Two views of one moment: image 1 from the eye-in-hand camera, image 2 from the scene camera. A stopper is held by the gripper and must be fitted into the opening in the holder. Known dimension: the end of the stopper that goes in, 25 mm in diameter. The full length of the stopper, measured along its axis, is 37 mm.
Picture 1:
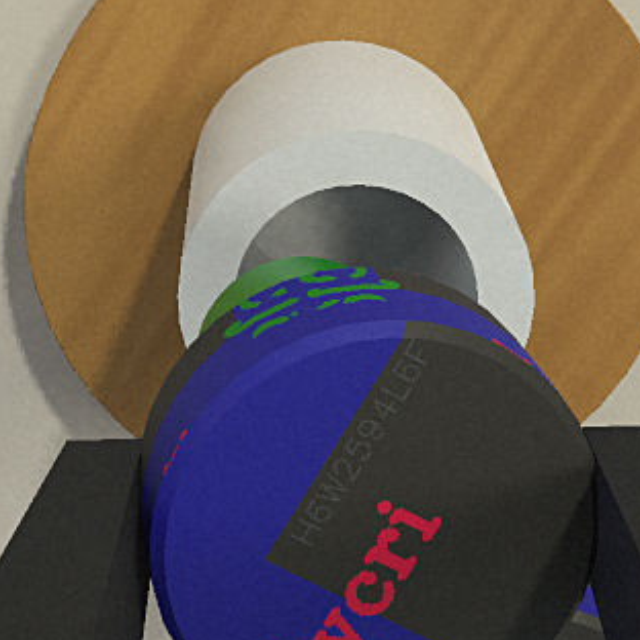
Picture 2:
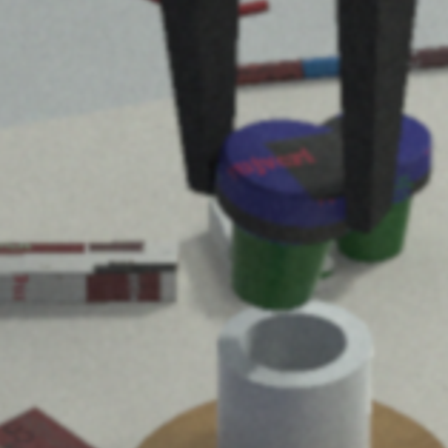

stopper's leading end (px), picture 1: (297, 355)
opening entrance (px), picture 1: (355, 300)
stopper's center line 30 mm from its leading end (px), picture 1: (363, 502)
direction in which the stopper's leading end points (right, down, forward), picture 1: [-0.13, -0.20, 0.97]
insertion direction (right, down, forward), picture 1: [0.02, -0.24, 0.97]
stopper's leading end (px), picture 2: (271, 287)
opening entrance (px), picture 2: (294, 342)
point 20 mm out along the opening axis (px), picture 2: (295, 269)
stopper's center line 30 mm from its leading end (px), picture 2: (291, 180)
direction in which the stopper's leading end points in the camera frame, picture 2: [-0.19, 0.92, 0.35]
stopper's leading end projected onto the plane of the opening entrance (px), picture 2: (271, 335)
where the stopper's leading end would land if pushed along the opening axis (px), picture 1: (294, 300)
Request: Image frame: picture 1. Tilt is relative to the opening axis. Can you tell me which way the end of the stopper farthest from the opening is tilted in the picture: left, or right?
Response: Right
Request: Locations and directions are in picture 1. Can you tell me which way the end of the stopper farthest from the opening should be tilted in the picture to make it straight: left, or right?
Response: Left
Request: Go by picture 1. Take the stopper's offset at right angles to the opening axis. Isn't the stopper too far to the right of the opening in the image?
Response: No
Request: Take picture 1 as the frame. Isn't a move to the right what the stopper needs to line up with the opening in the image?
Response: Yes
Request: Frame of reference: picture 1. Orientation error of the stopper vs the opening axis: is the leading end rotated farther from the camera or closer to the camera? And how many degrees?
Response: farther, 1°
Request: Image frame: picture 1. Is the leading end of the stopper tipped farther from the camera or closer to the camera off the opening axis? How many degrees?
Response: farther, 1°
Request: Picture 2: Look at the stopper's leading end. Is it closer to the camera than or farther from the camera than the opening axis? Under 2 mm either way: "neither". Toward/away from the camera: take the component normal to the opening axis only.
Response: farther
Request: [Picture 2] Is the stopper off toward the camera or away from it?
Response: away
